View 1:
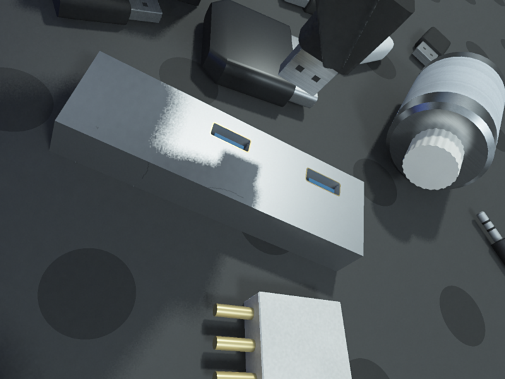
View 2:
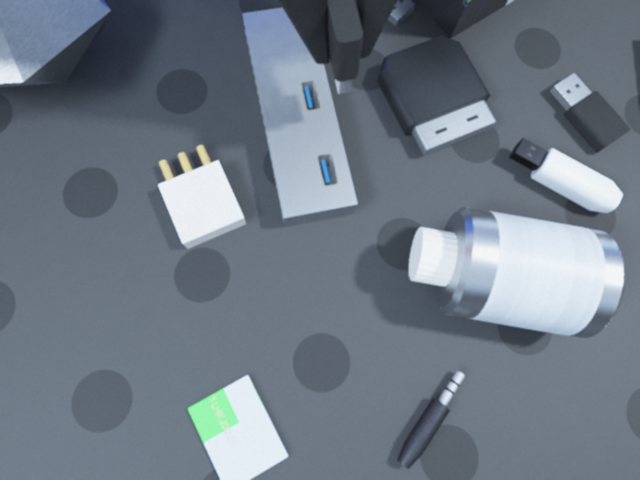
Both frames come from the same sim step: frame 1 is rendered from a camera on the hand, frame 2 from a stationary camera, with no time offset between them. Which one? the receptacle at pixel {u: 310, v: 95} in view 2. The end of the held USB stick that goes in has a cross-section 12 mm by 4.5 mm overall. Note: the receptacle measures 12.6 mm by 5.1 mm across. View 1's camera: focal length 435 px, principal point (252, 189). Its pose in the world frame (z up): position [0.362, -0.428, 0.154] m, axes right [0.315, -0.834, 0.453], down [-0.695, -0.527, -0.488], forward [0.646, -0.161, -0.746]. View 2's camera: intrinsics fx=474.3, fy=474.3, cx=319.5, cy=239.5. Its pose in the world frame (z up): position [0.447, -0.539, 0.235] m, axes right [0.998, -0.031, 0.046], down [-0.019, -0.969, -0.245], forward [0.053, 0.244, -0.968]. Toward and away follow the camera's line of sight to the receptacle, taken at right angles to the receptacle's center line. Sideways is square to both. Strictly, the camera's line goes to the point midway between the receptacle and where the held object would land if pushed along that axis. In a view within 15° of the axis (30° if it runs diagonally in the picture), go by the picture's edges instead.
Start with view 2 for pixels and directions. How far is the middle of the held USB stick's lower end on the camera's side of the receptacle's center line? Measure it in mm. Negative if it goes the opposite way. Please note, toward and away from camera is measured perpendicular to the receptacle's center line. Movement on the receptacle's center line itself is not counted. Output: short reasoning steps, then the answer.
View 2: leading end at (340, 77), receptacle at (310, 95)
View 1: leading end at (296, 80), receptacle at (230, 137)
Let g be the gap along the axis, d the offset away from view 2's camera, and s the offset to the right in view 2
s ≈ 10.8 mm
In view 2 it looks 6.7 mm out along the axis: 0.52 g + 0.85 d - 0.04 s = 6.7
In view 1 it looks 23.3 mm out along the axis: 0.71 g + 0.03 d + 0.7 s = 23.3
Solving: g = 22.4 mm, d = -5.3 mm
Answer: 5.3

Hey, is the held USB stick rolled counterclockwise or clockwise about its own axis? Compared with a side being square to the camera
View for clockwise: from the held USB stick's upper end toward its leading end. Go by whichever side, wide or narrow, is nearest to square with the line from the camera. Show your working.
Across its leading end, its midline runs from (334, 79) to (347, 76)
Square to the camera, that would run from (334, 77) to (347, 78)
So it's rolled about 16° counterclockwise
Answer: counterclockwise

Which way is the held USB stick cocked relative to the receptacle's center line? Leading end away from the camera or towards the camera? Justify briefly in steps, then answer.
Leading end at (340, 77)
30 mm back along its center line: (344, 26)
If it were straight, that would be at (349, 19)
The difference has a component of 6.9 px towards the camera
At about 2.87 px/mm, that's 6.9 / 2.87 = 2.4 mm
Its upper end leans asin(2.4 / 30) = 5° that way, so its leading end points away from the camera
Answer: away

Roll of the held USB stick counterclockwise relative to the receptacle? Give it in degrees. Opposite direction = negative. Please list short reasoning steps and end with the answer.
Across its leading end, its midline runs from (334, 79) to (347, 76)
Matched to the receptacle, that would run from (334, 79) to (347, 76)
So it's rolled about 0°
Answer: 0

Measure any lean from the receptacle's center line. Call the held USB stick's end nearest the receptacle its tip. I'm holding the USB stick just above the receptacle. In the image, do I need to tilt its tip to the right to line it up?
No

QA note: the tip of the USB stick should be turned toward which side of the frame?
Left

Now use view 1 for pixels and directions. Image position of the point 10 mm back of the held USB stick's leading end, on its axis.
(318, 57)

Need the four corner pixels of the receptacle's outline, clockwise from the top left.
(213, 122), (250, 140), (248, 152), (209, 134)

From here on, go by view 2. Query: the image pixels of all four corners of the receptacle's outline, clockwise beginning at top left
(301, 83), (313, 81), (320, 108), (307, 110)

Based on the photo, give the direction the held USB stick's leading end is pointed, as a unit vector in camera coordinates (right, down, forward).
[0.01, 0.17, 0.99]

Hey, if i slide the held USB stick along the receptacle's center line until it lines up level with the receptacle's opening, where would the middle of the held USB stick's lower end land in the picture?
(335, 109)

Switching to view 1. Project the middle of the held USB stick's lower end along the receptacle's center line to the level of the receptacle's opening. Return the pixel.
(259, 128)

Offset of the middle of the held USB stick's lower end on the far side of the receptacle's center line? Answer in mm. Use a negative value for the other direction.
10.7

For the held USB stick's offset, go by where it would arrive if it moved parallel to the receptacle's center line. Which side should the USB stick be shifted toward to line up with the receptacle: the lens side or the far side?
the lens side

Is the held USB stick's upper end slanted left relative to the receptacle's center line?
no
